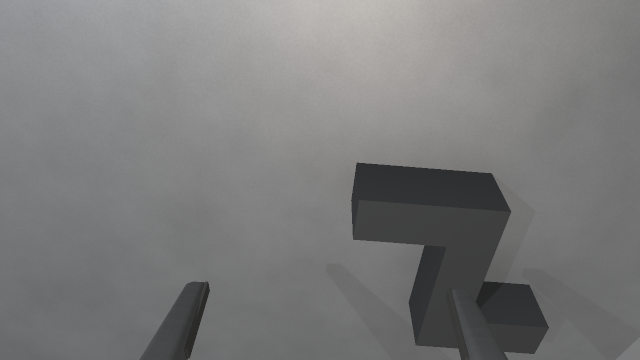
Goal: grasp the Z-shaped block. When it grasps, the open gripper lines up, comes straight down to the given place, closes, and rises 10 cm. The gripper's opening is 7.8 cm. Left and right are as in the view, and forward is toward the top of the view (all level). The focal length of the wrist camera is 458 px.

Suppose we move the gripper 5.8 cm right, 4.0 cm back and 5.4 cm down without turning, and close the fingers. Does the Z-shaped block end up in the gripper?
Yes

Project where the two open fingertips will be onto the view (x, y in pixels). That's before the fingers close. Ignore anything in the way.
[368, 259] and [534, 263]

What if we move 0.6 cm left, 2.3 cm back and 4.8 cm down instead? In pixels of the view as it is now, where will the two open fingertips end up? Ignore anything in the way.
[227, 239] and [403, 244]

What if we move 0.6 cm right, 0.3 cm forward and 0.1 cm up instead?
[224, 283] and [466, 290]

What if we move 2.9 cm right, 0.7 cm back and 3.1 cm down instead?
[302, 240] and [502, 245]
